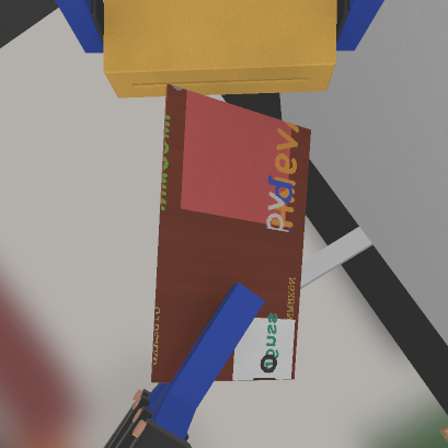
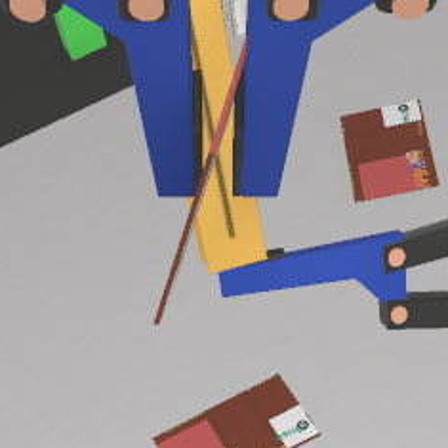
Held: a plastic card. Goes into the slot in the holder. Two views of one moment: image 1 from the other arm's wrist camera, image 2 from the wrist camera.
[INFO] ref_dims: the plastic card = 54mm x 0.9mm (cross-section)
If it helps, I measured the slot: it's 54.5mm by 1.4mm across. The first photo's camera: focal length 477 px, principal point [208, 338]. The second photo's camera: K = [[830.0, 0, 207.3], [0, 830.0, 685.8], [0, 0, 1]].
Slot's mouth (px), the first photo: [219, 82]

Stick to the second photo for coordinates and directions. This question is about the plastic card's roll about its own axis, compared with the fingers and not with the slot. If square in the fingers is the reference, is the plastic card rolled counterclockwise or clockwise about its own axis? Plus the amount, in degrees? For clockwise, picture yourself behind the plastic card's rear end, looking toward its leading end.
Clockwise, 21 deg
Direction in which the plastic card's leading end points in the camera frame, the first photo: [0.06, -1.00, -0.05]

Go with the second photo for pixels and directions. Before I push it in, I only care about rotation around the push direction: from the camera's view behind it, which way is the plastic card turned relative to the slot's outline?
Clockwise

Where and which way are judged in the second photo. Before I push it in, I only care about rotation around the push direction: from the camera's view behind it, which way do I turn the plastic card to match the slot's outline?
Counterclockwise
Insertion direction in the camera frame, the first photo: [0.01, -1.00, -0.01]
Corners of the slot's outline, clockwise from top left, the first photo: [136, 84], [304, 78], [303, 80], [137, 86]
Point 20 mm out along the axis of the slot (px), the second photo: [211, 114]

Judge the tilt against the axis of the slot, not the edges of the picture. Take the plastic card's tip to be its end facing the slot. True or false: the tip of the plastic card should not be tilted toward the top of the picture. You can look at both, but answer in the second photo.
False
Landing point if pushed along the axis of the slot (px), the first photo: [245, 82]

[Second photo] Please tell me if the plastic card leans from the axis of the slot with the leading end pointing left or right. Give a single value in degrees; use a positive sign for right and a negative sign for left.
3
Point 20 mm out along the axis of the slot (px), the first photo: [218, 146]
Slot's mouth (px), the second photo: [207, 114]

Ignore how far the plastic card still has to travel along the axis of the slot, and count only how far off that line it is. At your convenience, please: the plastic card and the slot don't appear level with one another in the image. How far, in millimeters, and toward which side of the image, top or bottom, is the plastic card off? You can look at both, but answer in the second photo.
Toward the bottom, 8.1 mm

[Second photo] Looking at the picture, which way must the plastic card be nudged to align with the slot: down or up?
Up
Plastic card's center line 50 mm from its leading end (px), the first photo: [235, 269]
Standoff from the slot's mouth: 8.2 mm

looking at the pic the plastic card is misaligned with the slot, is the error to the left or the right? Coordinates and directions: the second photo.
to the right

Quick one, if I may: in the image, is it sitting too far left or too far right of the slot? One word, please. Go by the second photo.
right
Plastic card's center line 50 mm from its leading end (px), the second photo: [214, 151]
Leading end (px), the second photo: [214, 155]
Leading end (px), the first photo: [245, 108]
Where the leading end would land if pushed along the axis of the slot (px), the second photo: [213, 153]

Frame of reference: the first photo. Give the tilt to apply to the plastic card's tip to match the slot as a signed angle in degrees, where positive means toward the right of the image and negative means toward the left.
-3°
